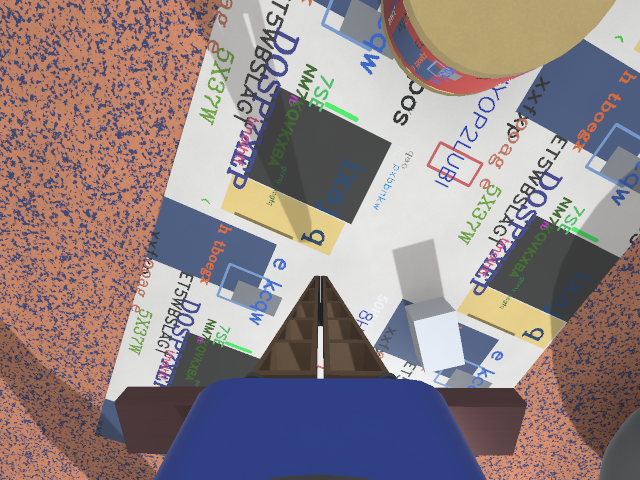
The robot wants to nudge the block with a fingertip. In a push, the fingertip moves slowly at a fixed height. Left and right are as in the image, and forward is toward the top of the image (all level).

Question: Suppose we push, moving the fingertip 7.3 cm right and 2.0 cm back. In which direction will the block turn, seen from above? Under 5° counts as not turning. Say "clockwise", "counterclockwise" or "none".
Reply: clockwise

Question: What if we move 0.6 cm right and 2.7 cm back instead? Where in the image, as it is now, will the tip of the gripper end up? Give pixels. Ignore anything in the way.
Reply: (330, 325)

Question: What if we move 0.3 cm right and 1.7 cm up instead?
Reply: (326, 300)

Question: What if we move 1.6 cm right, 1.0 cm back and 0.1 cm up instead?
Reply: (347, 302)

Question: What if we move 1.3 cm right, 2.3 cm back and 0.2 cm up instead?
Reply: (342, 321)
